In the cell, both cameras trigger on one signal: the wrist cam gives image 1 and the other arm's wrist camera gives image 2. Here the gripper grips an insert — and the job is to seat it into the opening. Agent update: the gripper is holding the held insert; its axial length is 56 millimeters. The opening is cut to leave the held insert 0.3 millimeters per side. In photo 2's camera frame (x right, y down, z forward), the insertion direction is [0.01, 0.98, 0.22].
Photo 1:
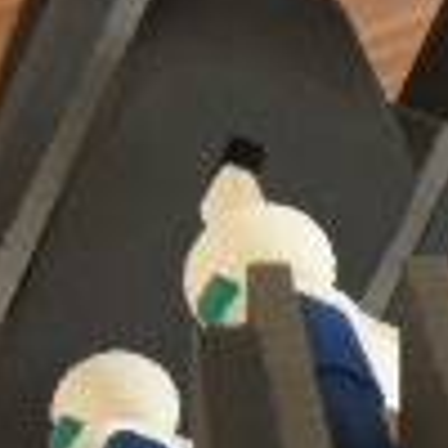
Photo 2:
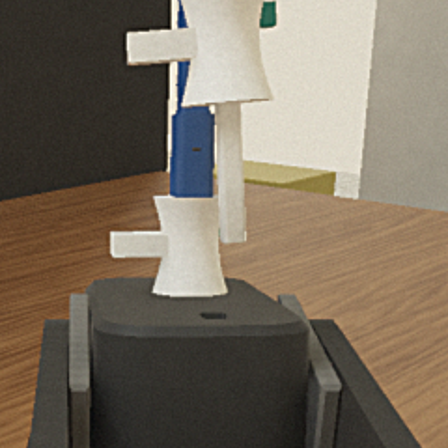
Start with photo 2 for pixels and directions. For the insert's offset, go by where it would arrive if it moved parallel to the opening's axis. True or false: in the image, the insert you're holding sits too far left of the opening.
False
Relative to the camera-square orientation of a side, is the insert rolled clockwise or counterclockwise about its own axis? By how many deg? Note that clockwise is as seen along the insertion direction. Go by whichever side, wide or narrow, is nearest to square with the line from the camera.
Counterclockwise, 6.3 degrees
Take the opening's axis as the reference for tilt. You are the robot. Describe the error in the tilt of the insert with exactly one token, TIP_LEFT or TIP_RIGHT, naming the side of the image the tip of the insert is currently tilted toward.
TIP_RIGHT
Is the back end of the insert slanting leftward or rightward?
It slants leftward.
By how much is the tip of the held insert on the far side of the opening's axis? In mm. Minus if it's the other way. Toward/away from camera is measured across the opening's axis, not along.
0
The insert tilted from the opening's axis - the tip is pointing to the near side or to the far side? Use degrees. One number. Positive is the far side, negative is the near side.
0.6
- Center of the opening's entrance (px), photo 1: [237, 168]
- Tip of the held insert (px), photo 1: [226, 192]
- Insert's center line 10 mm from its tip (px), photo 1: [247, 246]
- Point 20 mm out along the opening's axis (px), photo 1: [263, 266]
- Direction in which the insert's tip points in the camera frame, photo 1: [-0.07, -0.49, 0.87]
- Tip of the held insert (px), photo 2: [233, 241]
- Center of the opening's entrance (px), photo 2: [213, 315]
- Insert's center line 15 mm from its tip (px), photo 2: [227, 103]
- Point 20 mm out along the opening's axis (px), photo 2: [217, 135]
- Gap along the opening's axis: 8 mm
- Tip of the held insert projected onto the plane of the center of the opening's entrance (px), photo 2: [231, 316]
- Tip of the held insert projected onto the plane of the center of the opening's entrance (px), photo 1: [216, 154]
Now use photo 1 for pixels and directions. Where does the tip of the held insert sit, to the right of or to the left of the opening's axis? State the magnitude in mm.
Left, 1 mm
